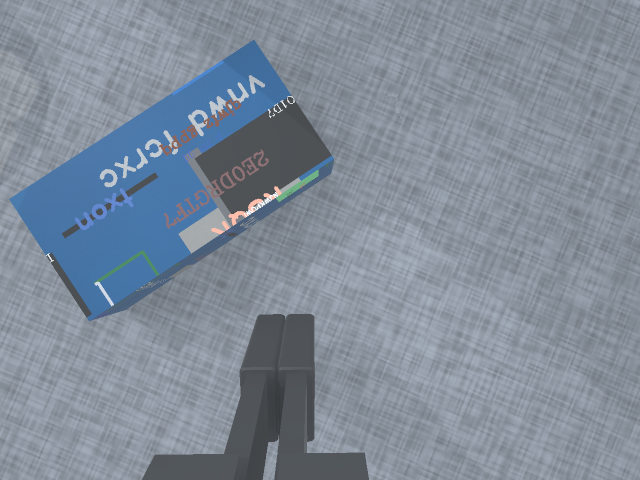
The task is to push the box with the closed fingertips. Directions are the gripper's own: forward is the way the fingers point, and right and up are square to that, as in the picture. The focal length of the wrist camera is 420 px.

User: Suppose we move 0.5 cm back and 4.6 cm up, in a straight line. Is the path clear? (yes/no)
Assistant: yes
